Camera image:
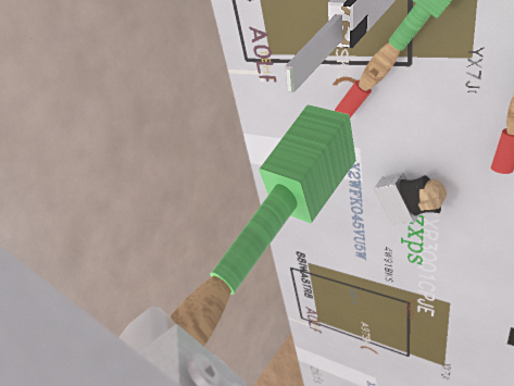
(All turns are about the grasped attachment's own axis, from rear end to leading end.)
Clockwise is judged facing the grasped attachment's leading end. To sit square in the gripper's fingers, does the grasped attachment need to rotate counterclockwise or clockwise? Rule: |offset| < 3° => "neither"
clockwise
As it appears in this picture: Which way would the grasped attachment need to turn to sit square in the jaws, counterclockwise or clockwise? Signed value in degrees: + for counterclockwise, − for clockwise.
30
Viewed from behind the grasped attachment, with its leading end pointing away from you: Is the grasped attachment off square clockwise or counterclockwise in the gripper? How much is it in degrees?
30° clockwise
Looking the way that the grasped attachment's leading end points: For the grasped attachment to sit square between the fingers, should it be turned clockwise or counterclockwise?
counterclockwise
